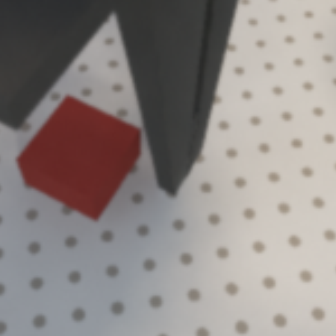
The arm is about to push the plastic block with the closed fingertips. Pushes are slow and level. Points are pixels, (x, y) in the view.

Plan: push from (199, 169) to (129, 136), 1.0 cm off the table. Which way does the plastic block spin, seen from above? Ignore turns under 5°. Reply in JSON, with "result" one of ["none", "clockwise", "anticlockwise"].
{"result": "anticlockwise"}
